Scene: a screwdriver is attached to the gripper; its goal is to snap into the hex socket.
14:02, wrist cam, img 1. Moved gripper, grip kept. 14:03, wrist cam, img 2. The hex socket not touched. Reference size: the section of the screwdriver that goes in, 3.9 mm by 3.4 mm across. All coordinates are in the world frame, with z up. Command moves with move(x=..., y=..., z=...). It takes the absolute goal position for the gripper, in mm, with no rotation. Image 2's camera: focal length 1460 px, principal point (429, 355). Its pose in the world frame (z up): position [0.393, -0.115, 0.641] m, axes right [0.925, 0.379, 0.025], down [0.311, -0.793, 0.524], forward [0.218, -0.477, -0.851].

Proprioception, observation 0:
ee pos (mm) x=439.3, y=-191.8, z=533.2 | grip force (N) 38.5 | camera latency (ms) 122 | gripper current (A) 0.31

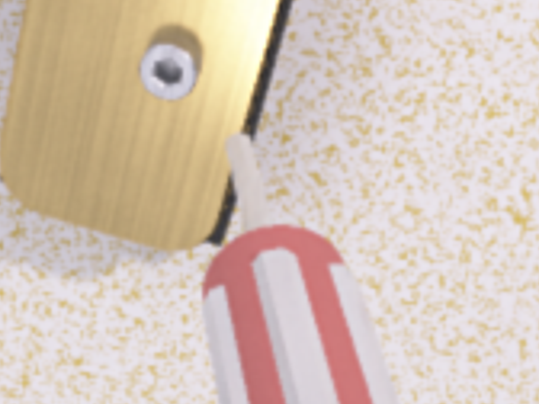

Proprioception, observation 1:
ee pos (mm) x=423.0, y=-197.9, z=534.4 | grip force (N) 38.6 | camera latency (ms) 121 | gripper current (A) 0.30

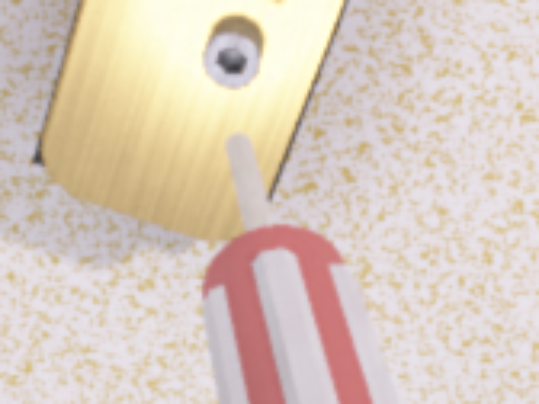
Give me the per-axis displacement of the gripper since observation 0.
x=-16.3, y=-6.1, z=1.2

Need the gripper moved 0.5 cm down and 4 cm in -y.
move(x=423.0, y=-237.9, z=529.4)
